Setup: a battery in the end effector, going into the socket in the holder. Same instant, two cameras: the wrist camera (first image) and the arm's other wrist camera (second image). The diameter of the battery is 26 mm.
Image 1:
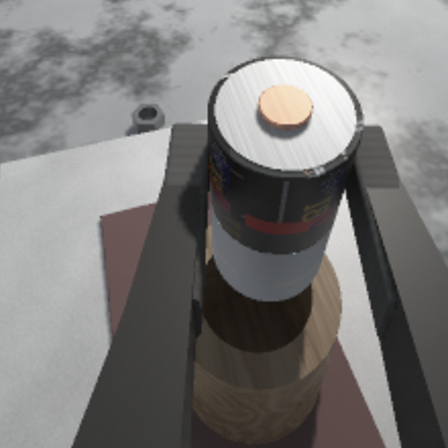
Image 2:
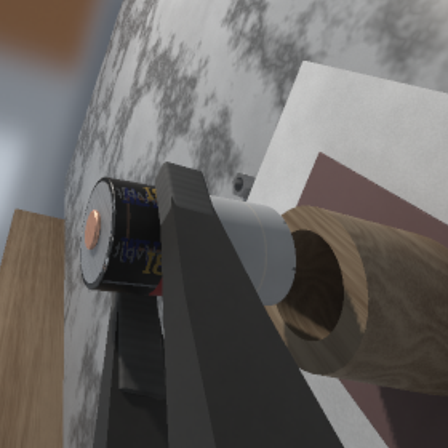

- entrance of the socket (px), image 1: (255, 289)
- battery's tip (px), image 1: (266, 243)
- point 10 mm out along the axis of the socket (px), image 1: (257, 268)
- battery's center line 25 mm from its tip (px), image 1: (274, 187)
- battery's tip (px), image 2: (262, 252)
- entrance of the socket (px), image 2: (303, 281)
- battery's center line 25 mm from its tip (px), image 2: (184, 242)
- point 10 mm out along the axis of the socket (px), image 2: (272, 274)
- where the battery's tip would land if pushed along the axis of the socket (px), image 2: (300, 261)
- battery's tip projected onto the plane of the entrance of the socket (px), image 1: (264, 271)
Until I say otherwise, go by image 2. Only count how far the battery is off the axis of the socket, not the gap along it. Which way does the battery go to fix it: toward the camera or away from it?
Toward the camera, 1.4 mm.
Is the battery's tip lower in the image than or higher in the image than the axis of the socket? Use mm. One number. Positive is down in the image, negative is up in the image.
-5.0
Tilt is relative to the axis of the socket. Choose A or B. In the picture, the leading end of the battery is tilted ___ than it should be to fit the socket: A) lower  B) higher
B
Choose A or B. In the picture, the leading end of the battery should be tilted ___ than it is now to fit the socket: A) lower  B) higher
A
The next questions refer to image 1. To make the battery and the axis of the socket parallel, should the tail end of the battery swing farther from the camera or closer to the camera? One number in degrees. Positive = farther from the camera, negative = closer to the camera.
6
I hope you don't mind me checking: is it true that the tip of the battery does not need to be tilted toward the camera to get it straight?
No
